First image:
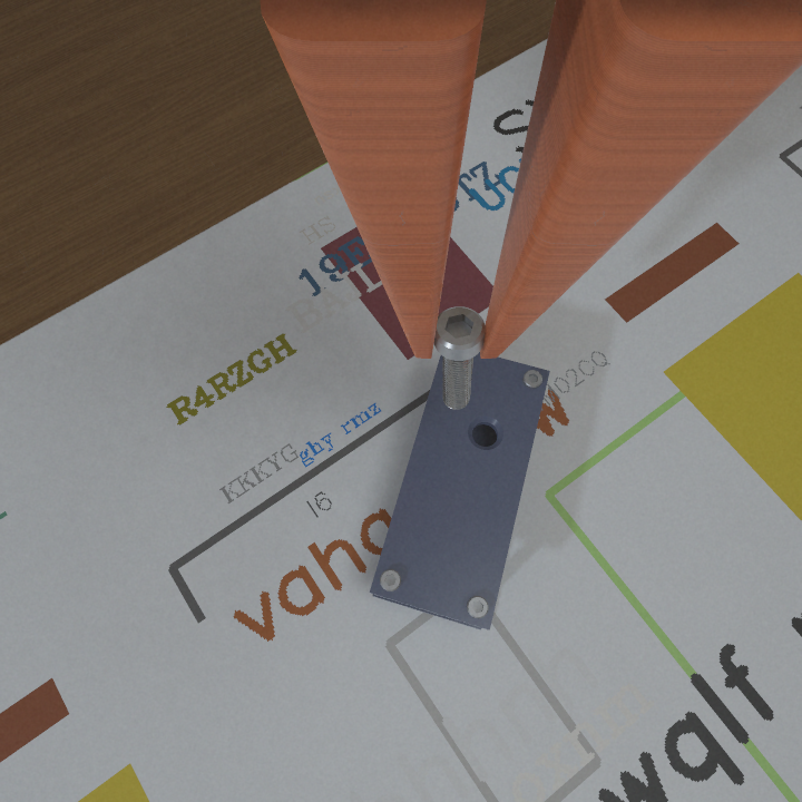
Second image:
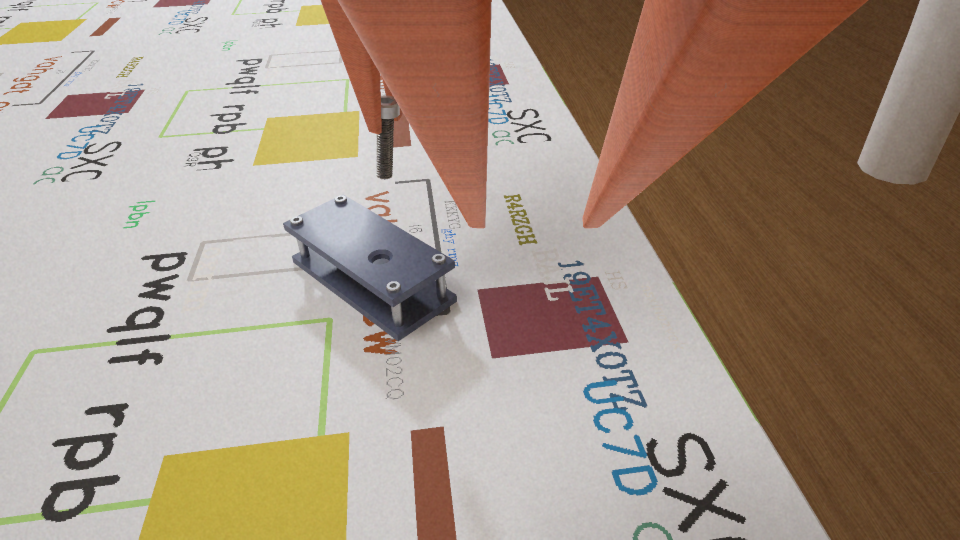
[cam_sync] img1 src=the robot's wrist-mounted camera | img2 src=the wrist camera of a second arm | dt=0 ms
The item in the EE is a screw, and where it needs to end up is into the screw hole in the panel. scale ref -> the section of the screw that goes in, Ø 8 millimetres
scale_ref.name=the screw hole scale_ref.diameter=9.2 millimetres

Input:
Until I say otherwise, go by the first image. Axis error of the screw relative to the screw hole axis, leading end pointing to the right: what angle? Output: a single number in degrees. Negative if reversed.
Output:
6

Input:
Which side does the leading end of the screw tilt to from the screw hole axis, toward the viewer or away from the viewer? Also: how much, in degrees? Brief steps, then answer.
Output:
If it were straight, the screw would be seen about 21° from end-on
It's seen about 27° from end-on
Its upper end leans 27 - 21 = 6° away from the viewer, so its leading end points toward the viewer
=> 6° toward

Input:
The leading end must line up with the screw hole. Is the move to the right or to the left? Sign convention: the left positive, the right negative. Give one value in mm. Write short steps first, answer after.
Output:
Leading end at [456, 398], screw hole at [485, 432]
Gap along the axis ≈ 38.8 mm
Pushed straight in, it lands at [447, 436]
Its miss has a component of 35.2 px to the left
Scale that way ≈ 2.86 px/mm
Offset = 35.2 / 2.86 = 12.3 mm
=> -12.3

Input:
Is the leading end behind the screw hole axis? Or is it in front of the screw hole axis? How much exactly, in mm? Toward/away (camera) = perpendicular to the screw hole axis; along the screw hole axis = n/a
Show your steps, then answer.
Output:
The first image: leading end at [456, 398], screw hole at [485, 432]
The second image: leading end at [384, 175], screw hole at [380, 256]
Let g be the gap along the axis, d the offset away from the first image's camera, and s the offset to the right in the first image
s ≈ -12.3 mm
In the first image it looks 5.8 mm out along the axis: 0.32 g + 0.94 d + 0.08 s = 5.8
In the second image it looks 37.9 mm out along the axis: 0.8 g - 0.52 d - 0.3 s = 37.9
Solving: g = 38.9 mm, d = -6.0 mm
=> 6.0 mm in front
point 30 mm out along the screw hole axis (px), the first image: [498, 404]
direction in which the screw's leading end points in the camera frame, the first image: [0.06, 0.45, 0.89]
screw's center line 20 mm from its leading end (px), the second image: [385, 137]
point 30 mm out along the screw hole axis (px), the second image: [372, 206]
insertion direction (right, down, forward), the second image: [0.02, 0.78, 0.62]
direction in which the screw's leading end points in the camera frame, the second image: [-0.11, 0.78, 0.62]
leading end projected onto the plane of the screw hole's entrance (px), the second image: [393, 241]

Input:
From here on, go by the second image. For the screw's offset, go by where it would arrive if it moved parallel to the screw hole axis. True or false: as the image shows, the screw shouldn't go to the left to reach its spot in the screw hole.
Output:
False

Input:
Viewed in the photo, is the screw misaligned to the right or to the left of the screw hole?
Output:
Right
